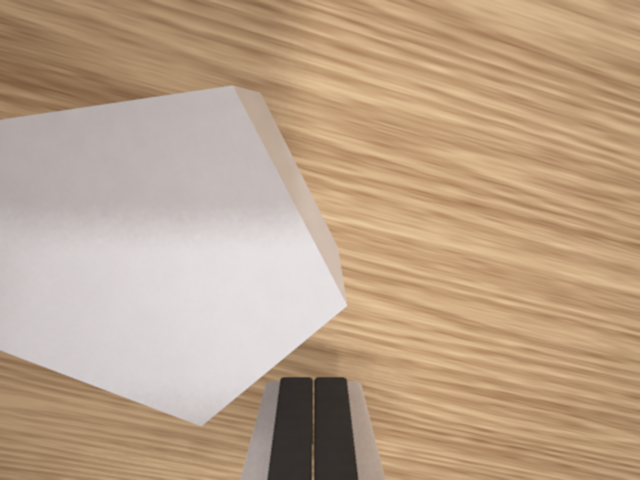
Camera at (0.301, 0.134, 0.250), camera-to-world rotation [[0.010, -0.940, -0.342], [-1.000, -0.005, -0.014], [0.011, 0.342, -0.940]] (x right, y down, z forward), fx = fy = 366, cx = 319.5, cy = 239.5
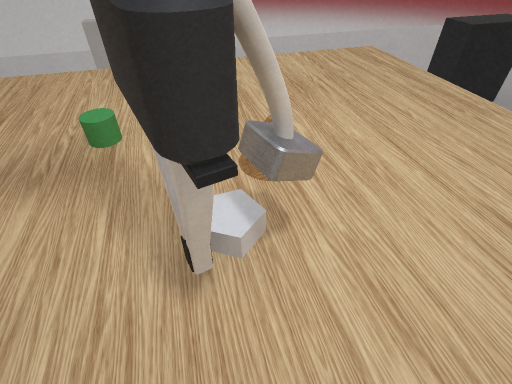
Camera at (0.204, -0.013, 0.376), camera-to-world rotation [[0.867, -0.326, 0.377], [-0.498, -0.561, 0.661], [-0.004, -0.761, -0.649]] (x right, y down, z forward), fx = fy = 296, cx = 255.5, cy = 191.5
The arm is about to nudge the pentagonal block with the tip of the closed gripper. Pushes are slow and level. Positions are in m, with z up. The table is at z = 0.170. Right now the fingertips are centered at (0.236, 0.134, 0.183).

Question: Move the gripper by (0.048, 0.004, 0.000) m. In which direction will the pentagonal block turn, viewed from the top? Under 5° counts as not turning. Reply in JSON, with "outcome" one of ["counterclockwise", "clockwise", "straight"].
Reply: {"outcome": "counterclockwise"}
